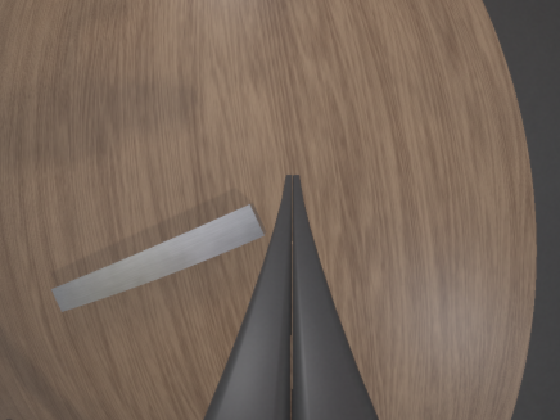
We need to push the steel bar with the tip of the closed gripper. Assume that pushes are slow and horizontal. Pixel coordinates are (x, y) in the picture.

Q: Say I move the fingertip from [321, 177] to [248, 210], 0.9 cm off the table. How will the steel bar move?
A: It slides along with almost no turn.
